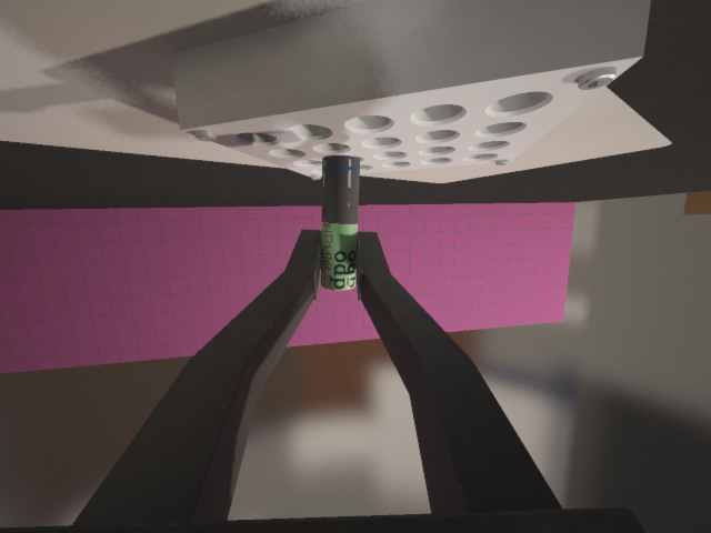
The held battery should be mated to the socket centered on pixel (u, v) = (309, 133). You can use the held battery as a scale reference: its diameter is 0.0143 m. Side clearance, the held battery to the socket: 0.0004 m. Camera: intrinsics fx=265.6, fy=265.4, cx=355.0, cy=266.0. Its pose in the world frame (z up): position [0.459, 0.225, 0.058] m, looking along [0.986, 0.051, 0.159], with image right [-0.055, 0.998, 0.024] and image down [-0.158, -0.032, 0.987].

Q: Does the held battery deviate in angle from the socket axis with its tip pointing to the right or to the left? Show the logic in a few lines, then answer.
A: Tip at x=341, y=158
50 mm back along its center line: x=337, y=286
If it were straight, that would be at x=345, y=287
The difference has a component of 7.1 px to the left
At about 2.43 px/mm, that's 7.1 / 2.43 = 2.9 mm
Its tail end leans asin(2.9 / 50) = 3° that way, so its tip points to the right
=> Right
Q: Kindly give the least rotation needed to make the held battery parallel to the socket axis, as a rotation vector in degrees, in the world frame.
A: [-3, -2, 0]
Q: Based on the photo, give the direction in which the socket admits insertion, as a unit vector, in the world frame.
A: [0.00, 0.00, -1.00]
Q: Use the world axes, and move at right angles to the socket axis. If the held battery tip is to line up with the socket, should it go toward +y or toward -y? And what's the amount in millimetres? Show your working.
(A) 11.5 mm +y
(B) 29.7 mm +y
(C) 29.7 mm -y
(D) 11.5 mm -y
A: Move to the right ≈ -11.5 mm, along [0.04, 1.00, 0.00]
Move away from the viewer ≈ 0.8 mm, along [1.00, -0.04, 0.00]
y: -11.5 × 1.0 + 0.8 × -0.04 = -11.5 mm
=> D
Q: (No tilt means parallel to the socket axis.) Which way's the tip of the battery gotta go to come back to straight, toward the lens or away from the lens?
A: Away
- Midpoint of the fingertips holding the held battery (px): x=339, y=243
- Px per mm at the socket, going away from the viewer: 0.9
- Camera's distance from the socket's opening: 11.2 cm
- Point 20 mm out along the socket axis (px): x=312, y=188
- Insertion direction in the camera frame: [-0.02, -0.99, -0.16]
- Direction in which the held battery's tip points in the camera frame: [0.04, -0.98, -0.19]
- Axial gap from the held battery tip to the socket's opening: 9.3 mm
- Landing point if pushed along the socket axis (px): x=340, y=132
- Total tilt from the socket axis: 4°
